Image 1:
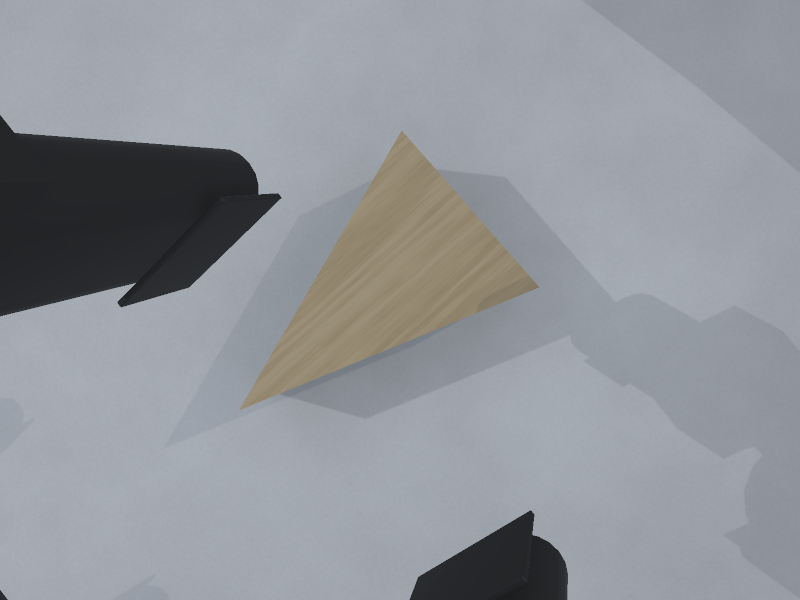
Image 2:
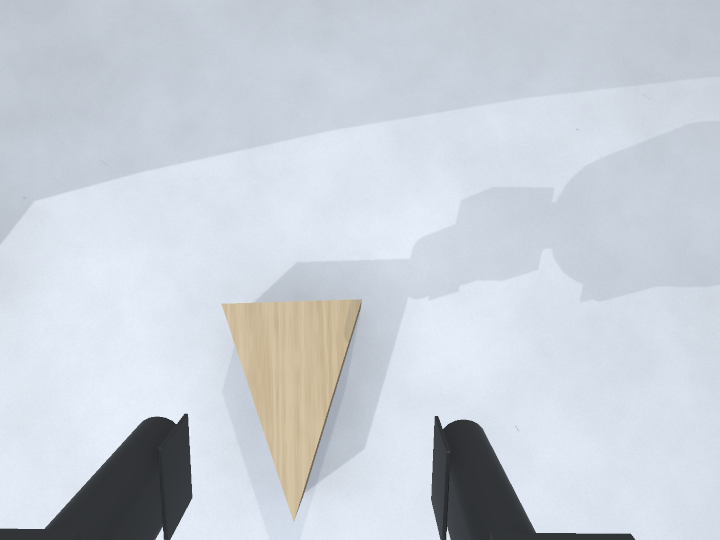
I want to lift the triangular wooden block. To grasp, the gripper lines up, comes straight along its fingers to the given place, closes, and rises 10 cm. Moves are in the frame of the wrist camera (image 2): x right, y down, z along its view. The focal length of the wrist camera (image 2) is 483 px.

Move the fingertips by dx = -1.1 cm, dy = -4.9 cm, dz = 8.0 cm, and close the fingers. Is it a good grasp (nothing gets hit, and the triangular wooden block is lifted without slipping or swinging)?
No

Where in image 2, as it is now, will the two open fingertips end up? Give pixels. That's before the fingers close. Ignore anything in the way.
[232, 256] and [374, 258]

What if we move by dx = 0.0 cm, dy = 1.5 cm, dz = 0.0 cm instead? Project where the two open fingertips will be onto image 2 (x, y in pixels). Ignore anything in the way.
[190, 518] and [432, 520]

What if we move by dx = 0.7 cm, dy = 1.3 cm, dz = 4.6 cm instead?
[260, 441] and [432, 443]

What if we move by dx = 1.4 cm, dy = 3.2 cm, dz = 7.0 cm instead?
[292, 468] and [441, 470]
